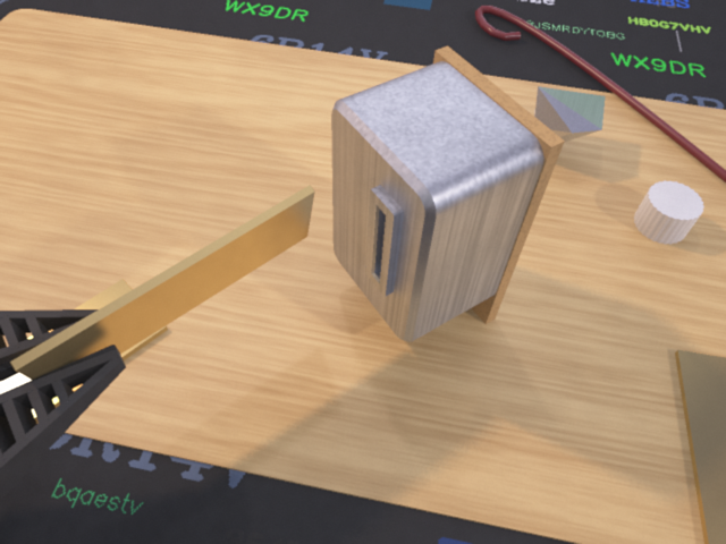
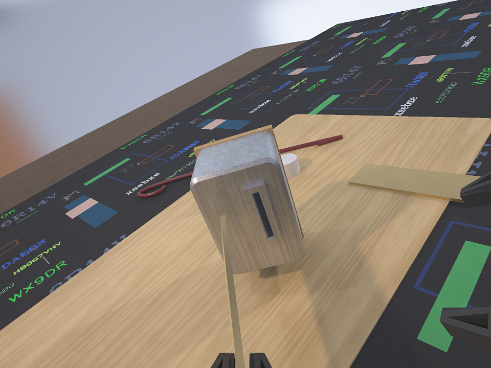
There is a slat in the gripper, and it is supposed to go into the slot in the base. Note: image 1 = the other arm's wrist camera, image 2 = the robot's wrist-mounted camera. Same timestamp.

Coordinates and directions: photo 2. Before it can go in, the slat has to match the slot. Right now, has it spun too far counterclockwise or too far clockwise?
clockwise

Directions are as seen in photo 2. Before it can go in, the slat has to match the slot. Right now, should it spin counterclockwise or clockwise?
counterclockwise

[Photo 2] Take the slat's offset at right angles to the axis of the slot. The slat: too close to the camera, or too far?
Too far

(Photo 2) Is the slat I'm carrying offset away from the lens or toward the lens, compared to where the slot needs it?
It's offset away from the lens.

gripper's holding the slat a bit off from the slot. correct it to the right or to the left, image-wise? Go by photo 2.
to the right

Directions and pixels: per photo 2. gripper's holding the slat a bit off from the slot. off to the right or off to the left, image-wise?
to the left

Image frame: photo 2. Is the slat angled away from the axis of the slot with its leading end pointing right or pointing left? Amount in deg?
Left, 7 degrees

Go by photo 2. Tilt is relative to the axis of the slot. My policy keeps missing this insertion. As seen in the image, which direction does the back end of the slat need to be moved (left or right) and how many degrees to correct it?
Left, 7 degrees

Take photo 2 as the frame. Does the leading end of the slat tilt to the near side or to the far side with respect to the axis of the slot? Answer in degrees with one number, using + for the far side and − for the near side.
-1

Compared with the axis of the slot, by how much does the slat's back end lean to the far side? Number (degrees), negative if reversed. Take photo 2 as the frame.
1
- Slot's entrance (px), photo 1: [378, 246]
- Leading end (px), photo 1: [309, 212]
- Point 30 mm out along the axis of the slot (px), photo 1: [285, 292]
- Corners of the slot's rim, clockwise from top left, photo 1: [377, 207], [384, 215], [378, 281], [372, 273]
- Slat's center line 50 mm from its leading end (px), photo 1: [157, 304]
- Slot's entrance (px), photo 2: [263, 216]
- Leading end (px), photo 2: [224, 238]
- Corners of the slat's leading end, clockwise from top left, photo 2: [220, 215], [225, 214], [228, 258], [223, 259]
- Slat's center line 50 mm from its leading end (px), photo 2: [234, 323]
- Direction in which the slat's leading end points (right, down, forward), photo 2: [-0.13, -0.51, 0.85]
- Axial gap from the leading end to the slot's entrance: 11 mm
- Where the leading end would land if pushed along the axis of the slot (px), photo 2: [225, 225]
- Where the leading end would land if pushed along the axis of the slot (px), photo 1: [339, 199]
